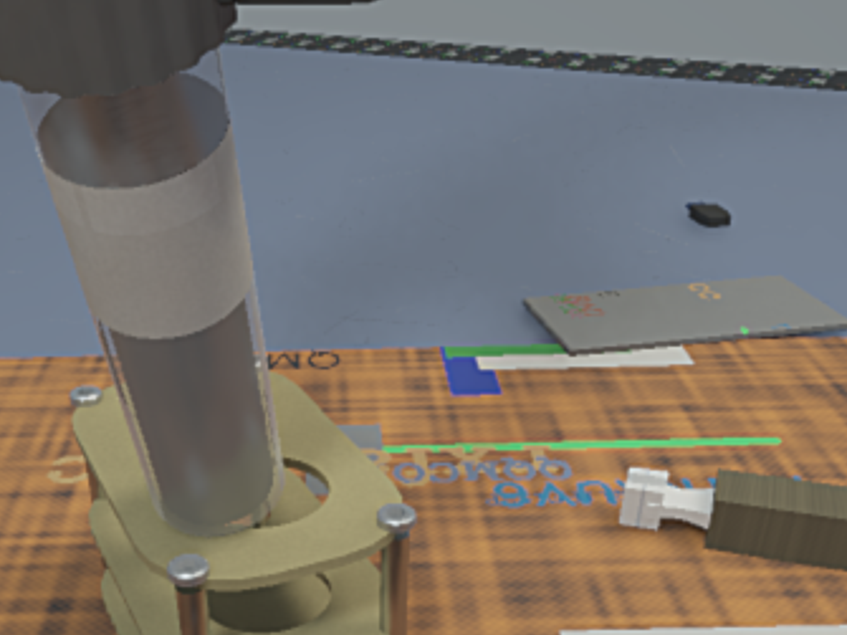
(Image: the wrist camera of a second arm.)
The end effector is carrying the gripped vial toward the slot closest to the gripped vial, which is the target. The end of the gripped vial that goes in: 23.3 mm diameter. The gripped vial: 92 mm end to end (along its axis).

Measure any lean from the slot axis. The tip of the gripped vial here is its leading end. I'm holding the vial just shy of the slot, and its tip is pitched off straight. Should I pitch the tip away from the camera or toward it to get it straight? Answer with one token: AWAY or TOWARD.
TOWARD
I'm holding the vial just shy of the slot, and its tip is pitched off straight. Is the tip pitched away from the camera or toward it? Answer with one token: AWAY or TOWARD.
AWAY
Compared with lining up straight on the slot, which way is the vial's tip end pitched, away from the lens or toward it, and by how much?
Away from the lens, 21°
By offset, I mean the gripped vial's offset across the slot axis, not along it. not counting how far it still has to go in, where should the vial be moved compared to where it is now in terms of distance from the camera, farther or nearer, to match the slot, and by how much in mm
farther, 4.4 mm
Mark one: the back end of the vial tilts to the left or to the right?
left
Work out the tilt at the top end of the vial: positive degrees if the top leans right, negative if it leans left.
-5°
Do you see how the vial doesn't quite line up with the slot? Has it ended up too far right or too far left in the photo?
It's ended up too far left.
